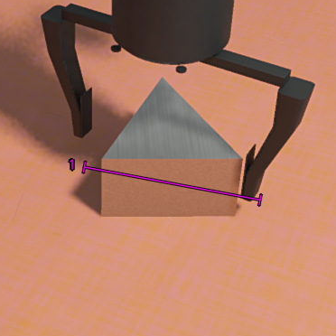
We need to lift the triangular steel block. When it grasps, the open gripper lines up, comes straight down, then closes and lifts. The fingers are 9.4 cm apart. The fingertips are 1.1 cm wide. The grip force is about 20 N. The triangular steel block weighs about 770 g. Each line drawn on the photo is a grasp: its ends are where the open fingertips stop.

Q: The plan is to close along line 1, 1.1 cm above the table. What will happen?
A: It's held firmly, and lifts cleanly.
